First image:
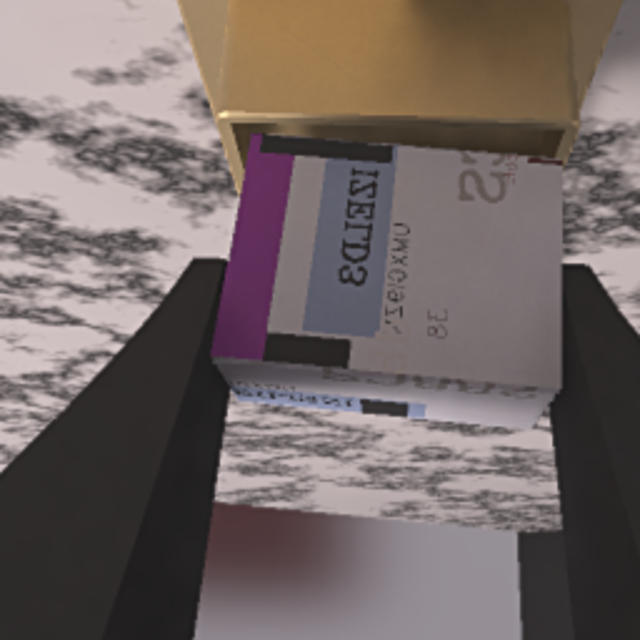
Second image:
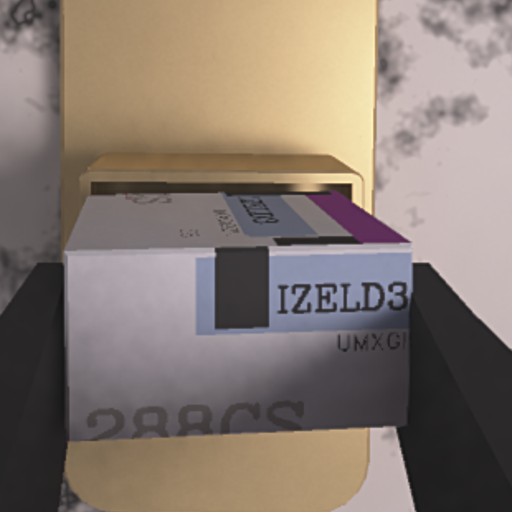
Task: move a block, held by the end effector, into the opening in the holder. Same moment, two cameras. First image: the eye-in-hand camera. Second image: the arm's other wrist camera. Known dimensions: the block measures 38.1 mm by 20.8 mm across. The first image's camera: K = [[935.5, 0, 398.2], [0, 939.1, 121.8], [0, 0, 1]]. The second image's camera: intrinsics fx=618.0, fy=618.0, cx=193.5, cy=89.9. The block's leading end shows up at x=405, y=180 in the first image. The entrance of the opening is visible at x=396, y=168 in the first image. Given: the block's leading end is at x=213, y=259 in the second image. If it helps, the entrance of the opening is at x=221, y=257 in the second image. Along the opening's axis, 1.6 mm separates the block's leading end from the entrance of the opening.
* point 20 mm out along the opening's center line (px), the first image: x=393, y=316
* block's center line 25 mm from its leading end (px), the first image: x=386, y=370
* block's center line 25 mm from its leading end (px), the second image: x=237, y=329
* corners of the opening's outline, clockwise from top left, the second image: x=90, y=181, x=352, y=183, x=350, y=332, x=90, y=330
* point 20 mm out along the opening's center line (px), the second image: x=228, y=307
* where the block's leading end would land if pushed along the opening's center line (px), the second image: x=213, y=256
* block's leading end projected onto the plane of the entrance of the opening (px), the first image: x=405, y=168
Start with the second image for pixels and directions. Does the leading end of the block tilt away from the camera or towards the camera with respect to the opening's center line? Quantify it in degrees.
towards, 1 degree
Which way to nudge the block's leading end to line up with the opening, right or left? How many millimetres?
right, 1.2 mm
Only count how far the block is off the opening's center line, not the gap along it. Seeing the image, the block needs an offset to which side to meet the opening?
The right
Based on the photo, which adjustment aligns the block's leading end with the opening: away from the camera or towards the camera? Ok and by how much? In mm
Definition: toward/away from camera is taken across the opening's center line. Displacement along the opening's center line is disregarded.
away, 0.3 mm
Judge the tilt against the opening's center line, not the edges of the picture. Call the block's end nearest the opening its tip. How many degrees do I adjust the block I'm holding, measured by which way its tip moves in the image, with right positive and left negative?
4°
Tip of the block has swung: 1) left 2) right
1
